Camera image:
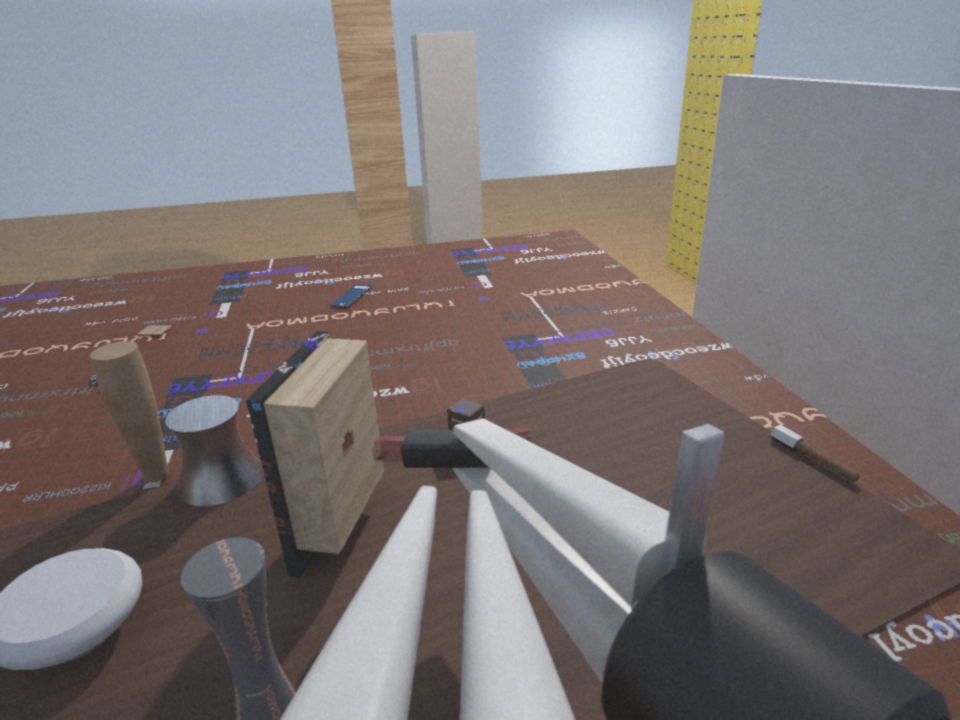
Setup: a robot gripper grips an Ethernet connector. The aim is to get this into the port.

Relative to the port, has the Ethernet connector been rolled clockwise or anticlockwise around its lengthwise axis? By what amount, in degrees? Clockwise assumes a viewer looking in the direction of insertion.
clockwise, 6°
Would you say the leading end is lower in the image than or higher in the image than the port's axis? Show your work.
Leading end at [377, 449], port at [348, 443]
Gap along the axis ≈ 15.4 mm
Pushed straight in, it lands at [346, 446]
Its miss has a component of 3.2 px toward the bottom of the picture
Scale that way ≈ 2.13 px/mm
Offset = 3.2 / 2.13 = 1.5 mm
=> lower
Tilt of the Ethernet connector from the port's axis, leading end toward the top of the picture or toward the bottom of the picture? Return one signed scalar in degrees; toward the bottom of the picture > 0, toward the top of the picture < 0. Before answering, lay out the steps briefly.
Leading end at [377, 449]
30 mm back along its center line: [438, 448]
If it were straight, that would be at [438, 454]
The difference has a component of 5.6 px toward the top of the picture
At about 2.2 px/mm, that's 5.6 / 2.2 = 2.5 mm
Its tail end leans asin(2.5 / 30) = 5° that way, so its leading end points toward the bottom of the picture
=> +5
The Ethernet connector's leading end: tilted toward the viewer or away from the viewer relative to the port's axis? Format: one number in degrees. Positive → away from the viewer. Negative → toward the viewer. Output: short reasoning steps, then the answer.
Leading end at [377, 449]
30 mm back along its center line: [438, 448]
If it were straight, that would be at [438, 454]
The difference has a component of 1.0 px toward the viewer
At about 0.53 px/mm, that's 1.0 / 0.53 = 1.9 mm
Its tail end leans asin(1.9 / 30) = 4° that way, so its leading end points away from the viewer
=> +4
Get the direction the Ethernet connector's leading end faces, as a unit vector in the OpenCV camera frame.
[-0.97, 0.04, 0.24]
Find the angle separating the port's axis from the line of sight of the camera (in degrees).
68°
